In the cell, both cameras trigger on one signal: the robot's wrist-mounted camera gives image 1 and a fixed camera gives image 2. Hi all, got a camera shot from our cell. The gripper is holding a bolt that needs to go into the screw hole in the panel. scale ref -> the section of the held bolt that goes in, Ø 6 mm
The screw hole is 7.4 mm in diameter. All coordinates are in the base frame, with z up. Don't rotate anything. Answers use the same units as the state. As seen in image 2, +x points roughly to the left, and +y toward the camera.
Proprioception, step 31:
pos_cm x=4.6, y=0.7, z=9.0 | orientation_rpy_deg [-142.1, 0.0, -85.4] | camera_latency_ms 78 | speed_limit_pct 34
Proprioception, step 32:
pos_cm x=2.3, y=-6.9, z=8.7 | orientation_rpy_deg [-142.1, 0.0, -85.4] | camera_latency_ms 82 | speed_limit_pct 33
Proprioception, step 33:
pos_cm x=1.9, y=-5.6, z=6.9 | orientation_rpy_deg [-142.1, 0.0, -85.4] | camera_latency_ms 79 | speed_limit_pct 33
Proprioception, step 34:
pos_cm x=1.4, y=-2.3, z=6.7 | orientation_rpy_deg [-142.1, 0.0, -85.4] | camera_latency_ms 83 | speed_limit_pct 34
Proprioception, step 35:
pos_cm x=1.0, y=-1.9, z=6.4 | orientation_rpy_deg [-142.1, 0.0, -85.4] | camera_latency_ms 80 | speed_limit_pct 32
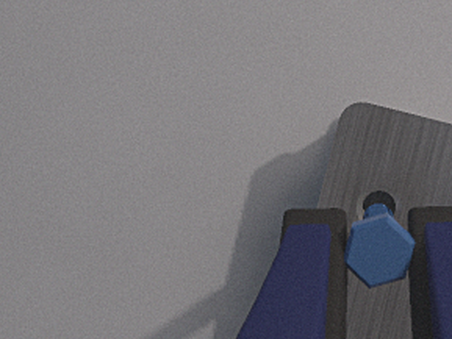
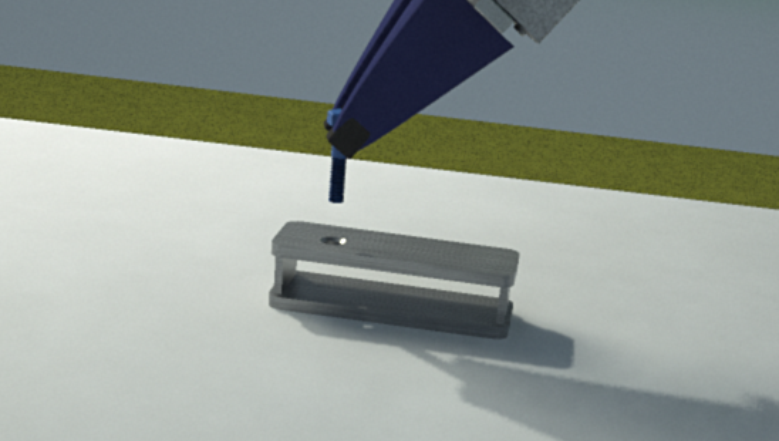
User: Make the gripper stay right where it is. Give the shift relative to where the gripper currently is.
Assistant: x=0.0, y=0.0, z=0.0
